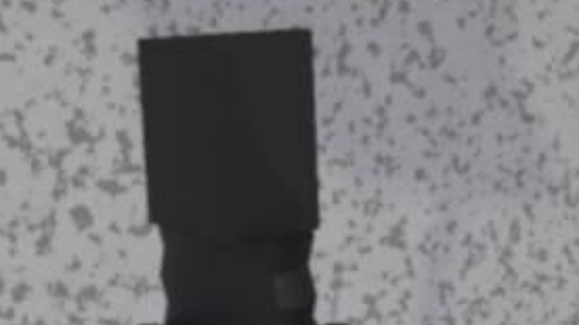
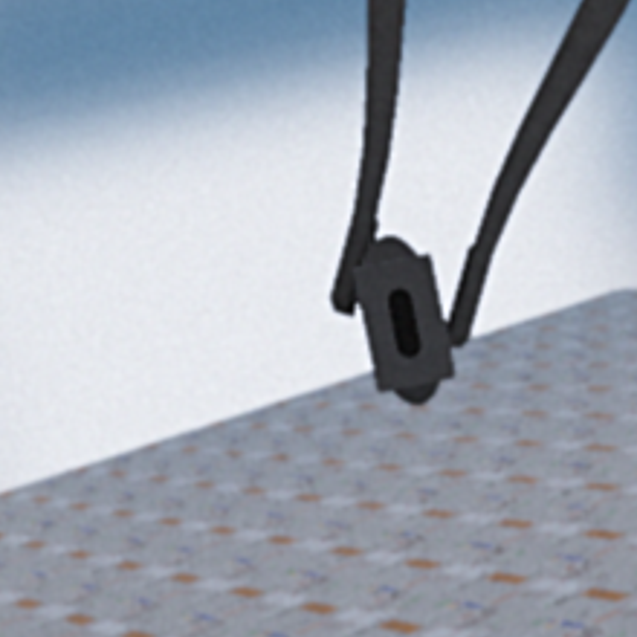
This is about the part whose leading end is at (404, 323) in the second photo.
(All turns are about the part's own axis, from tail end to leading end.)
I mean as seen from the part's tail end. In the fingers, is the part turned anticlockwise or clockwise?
clockwise

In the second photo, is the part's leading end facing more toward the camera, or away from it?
toward

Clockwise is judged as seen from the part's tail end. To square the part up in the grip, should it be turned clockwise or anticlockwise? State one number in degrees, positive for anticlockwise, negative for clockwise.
27.4

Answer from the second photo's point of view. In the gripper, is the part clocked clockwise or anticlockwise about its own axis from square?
anticlockwise
